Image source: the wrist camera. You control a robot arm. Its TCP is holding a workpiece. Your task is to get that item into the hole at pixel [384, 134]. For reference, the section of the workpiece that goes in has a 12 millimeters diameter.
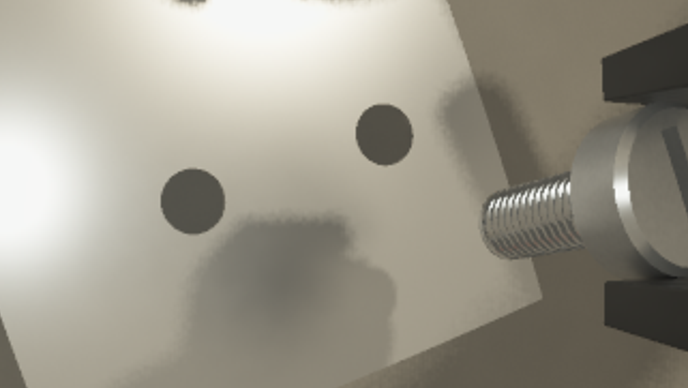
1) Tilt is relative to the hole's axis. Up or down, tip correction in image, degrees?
Up 5°
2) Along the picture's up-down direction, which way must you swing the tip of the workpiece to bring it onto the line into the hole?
Upward
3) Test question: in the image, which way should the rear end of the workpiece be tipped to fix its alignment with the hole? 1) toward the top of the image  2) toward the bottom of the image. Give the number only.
2
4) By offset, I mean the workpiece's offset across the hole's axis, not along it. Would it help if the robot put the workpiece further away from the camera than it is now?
No
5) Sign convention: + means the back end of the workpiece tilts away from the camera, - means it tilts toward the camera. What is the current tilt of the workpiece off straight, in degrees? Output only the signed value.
+4
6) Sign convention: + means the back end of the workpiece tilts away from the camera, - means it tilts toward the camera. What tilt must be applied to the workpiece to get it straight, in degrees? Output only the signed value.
-4
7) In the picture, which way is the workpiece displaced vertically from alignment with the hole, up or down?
Down
